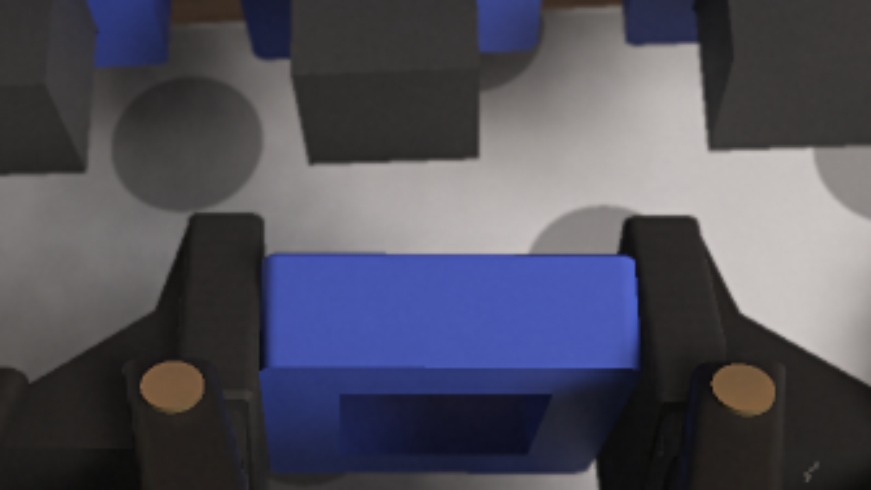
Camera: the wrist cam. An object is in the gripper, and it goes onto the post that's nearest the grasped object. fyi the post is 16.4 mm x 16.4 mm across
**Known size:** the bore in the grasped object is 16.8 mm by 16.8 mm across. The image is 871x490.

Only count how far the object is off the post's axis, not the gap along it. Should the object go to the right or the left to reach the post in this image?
The left
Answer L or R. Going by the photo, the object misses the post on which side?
R
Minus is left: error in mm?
4.0 mm
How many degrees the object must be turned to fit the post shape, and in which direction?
5° counterclockwise
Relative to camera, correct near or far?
Far
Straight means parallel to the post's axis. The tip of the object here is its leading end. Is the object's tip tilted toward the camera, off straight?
Yes.
